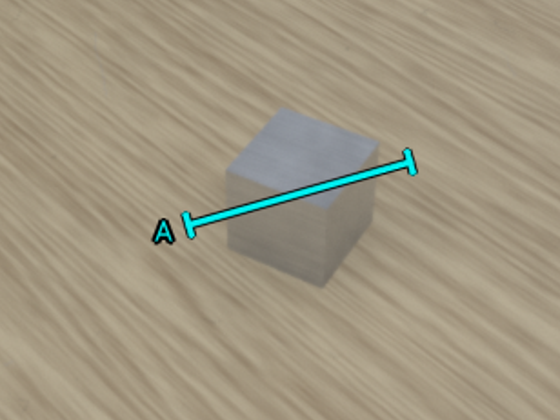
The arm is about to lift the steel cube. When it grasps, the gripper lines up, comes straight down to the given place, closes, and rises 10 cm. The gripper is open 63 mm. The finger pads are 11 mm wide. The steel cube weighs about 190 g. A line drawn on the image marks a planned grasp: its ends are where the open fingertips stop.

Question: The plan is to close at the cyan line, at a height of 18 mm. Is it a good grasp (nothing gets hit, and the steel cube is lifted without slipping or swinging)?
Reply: Yes
